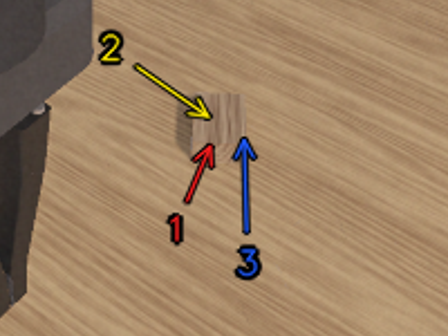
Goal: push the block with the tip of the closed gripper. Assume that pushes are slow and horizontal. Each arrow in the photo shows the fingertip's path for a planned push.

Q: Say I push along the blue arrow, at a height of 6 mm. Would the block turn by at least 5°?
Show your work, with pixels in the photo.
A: The push goes from (246, 232) to (244, 140).
In the photo, it goes mostly up.
The center of mass is at (218, 127).
The push's line passes right of the center of mass.
Pushing up, right of the center of mass, turns it counterclockwise.
Answer: Yes.
